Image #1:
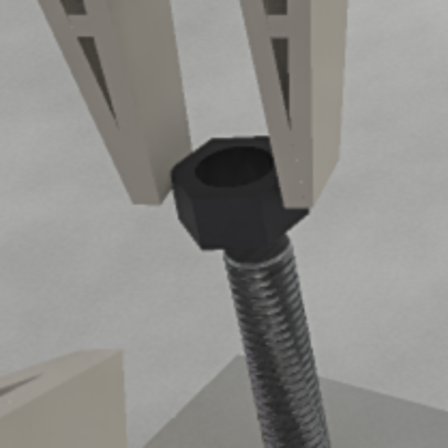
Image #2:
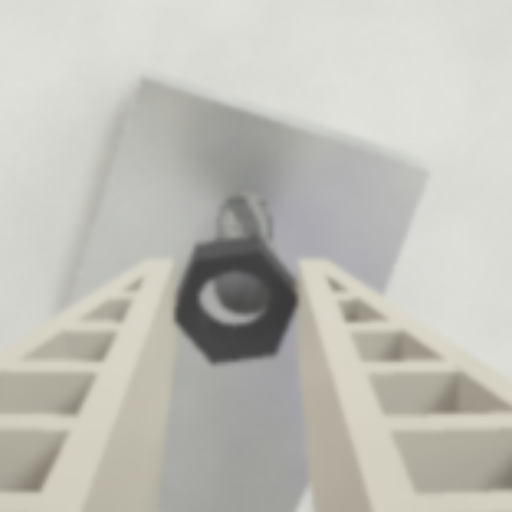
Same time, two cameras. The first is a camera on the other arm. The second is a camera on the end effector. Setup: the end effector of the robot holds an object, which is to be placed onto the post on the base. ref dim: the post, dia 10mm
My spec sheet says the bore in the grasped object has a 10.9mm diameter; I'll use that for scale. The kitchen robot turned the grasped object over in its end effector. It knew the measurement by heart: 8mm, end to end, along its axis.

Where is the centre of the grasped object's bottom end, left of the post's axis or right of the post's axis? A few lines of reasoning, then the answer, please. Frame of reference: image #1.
Leading end at x=244, y=218, post at x=257, y=245
Gap along the axis ≈ 3.9 mm
Pushed straight on, it lands at x=249, y=241
Its miss has a component of 6.9 px left
Scale that way ≈ 7.23 px/mm
Offset = 6.9 / 7.23 = 1.0 mm
=> Left

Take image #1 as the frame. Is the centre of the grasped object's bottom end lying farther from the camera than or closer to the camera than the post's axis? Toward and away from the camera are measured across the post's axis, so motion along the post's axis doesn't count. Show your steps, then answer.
Image #1: leading end at x=244, y=218, post at x=257, y=245
Image #2: leading end at x=235, y=289, post at x=245, y=287
Let g be the gap along the axis, d the offset away from image #1's camera, and s the offset to the right in image #1
s ≈ -0.9 mm
In image #1 it looks 4.1 mm out along the axis: 0.84 g + 0.54 d = 4.1
In image #2 it looks 0.3 mm out along the axis: 0.32 g - 0.87 d - 0.36 s = 0.3
Solving: g = 3.9 mm, d = 1.5 mm
=> Farther
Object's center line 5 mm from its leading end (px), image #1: x=238, y=188
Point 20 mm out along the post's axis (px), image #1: x=232, y=122
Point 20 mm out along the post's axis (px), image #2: x=245, y=335
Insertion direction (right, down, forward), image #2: [0.00, -0.22, 0.98]
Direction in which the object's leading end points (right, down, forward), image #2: [-0.02, -0.22, 0.98]
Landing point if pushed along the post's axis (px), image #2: x=235, y=281
